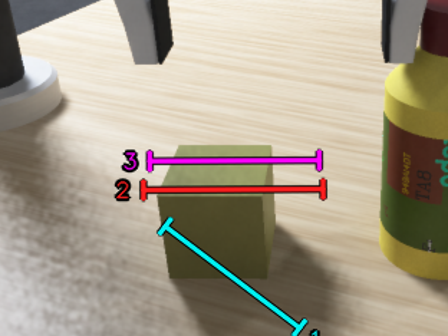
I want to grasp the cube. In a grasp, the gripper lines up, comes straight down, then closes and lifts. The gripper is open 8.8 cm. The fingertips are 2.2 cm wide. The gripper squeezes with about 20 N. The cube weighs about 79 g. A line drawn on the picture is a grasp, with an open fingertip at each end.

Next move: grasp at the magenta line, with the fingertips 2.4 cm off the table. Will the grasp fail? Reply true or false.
true
